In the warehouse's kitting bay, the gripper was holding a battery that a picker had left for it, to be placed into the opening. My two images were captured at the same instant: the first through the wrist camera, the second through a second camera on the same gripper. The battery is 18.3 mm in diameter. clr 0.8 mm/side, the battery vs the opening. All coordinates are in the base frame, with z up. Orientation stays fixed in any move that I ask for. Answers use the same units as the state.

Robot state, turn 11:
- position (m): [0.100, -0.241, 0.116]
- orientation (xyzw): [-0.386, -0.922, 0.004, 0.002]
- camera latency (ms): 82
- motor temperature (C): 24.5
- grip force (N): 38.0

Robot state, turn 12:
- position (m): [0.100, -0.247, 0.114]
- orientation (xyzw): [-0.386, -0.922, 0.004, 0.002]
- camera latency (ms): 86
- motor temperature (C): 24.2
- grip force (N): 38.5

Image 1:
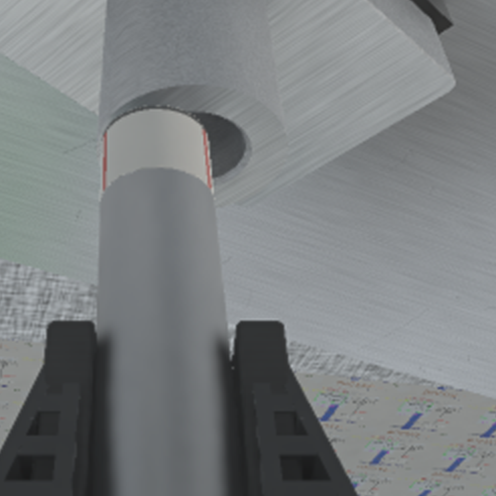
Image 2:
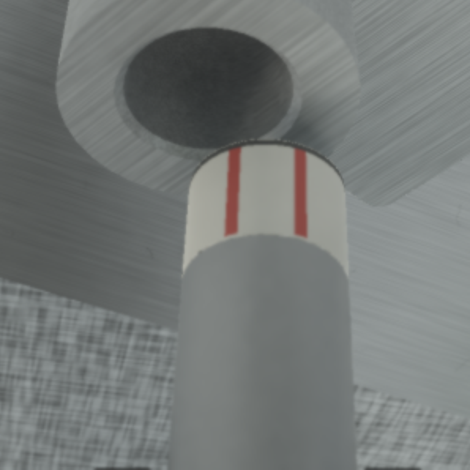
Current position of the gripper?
[0.100, -0.247, 0.114]

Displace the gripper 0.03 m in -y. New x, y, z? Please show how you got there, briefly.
Now at [0.100, -0.247, 0.114]
Move by [0.000, -0.030, 0.000]
x: 0.100 + 0.000 = 0.100
y: -0.247 - 0.030 = -0.277
z: 0.114 + 0.000 = 0.114
Answer: [0.100, -0.277, 0.114]
